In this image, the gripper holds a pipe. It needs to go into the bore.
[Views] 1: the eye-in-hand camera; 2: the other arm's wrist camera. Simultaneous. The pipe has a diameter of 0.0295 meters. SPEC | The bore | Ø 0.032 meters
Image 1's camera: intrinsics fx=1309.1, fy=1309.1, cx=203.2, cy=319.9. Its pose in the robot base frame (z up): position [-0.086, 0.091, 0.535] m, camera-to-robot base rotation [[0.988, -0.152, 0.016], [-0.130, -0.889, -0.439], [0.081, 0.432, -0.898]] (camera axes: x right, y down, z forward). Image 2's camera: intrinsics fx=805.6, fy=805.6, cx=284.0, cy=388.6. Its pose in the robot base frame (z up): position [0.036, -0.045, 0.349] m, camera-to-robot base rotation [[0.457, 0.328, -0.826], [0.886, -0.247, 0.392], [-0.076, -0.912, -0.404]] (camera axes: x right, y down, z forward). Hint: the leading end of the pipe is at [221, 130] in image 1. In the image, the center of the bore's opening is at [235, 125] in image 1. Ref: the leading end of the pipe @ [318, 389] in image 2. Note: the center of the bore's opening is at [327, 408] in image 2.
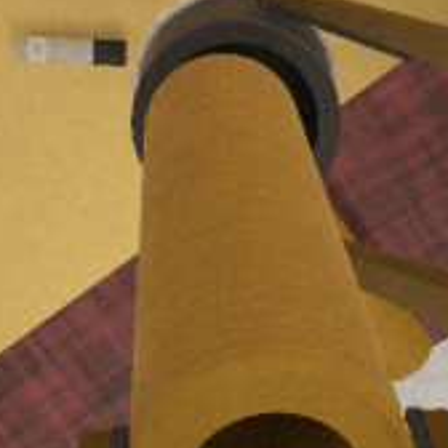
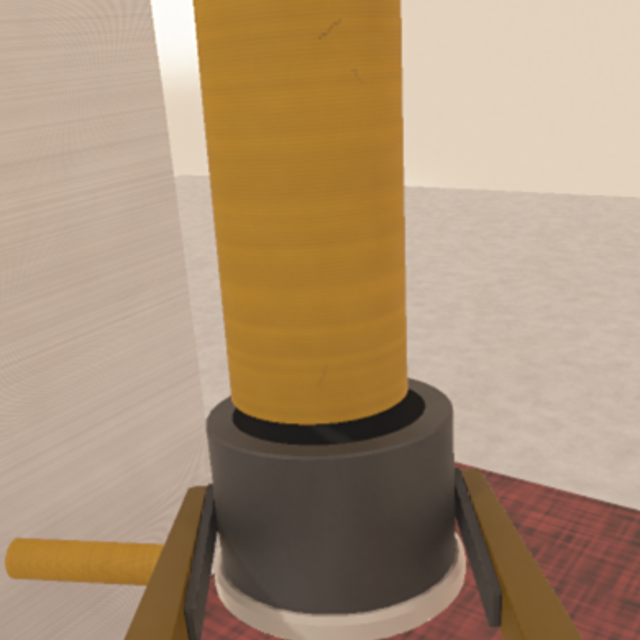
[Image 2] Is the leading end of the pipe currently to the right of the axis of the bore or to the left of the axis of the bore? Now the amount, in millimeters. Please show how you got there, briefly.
Leading end at [318, 389], bore at [327, 408]
Gap along the axis ≈ 2.6 mm
Pushed straight in, it lands at [319, 403]
Its miss has a component of 7.6 px left
Scale that way ≈ 5.99 px/mm
Offset = 7.6 / 5.99 = 1.3 mm
So: 1.3 mm left
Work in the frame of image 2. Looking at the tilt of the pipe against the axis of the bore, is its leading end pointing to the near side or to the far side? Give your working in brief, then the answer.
If it were straight, the pipe would be seen about 72° from end-on
It's seen about 69° from end-on
Its back end leans 72 - 69 = 3° to the near side, so its leading end points to the far side
So: far side
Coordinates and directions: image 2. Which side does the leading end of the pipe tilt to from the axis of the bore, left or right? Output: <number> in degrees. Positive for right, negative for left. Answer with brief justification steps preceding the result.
Leading end at [318, 389]
50 mm back along its center line: [300, 68]
If it were straight, that would be at [295, 69]
The difference has a component of 4.7 px right
At about 6.81 px/mm, that's 4.7 / 6.81 = 0.7 mm
Its back end leans asin(0.7 / 50) = 1° that way, so its leading end points left
So: -1
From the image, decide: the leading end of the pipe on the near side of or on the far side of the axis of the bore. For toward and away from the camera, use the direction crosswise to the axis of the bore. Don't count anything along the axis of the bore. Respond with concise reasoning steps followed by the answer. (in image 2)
Image 2: leading end at [318, 389], bore at [327, 408]
Image 1: leading end at [221, 130], bore at [235, 125]
Let g be the gap along the axis, d the offset away from image 2's camera, and s the offset to the right in image 2
s ≈ -1.3 mm
In image 2 it looks 3.3 mm out along the axis: 0.94 g + 0.34 d = 3.3
In image 1 it looks -2.7 mm across the axis (right is positive): -0.92 d + 0.39 s = -2.7
Solving: g = 2.6 mm, d = 2.4 mm
So: far side
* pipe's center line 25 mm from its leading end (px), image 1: [227, 170]
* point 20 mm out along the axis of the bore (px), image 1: [237, 155]
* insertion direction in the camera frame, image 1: [0.01, -0.41, 0.91]
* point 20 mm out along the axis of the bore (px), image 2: [319, 289]
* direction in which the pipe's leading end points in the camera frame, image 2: [0.07, 0.93, 0.35]
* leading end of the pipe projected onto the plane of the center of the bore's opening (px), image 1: [221, 126]
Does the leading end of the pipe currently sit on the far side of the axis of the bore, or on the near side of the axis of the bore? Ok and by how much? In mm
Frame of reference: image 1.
0.3 mm to the far side
